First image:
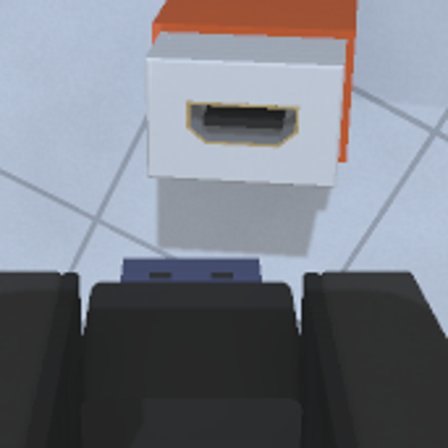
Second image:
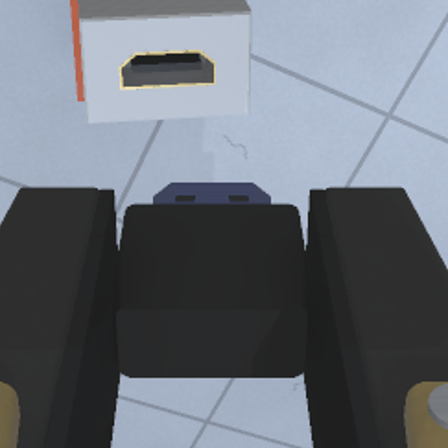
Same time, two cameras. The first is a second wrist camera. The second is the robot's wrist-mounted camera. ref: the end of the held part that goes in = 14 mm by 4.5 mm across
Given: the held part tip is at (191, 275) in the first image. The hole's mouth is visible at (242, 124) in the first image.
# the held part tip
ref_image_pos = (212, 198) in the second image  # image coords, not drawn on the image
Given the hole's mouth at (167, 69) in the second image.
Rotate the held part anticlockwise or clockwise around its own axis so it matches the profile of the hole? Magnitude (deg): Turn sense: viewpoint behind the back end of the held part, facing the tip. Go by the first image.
0°
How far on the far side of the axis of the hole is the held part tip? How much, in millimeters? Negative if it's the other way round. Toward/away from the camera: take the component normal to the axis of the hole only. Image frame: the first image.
0.4
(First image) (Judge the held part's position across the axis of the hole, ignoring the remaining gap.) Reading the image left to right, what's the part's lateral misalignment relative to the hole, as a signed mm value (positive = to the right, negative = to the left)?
-0.7 mm
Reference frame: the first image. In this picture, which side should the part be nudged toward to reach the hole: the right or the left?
It should be nudged toward the right.
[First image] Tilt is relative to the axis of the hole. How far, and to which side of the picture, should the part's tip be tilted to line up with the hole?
8° to the right
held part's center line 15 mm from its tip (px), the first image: (191, 351)
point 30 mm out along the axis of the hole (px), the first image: (216, 214)
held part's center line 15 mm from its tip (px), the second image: (212, 264)
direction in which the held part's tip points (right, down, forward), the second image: [0.00, -0.49, 0.87]
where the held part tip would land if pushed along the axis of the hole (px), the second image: (172, 67)
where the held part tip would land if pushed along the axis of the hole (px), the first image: (236, 125)
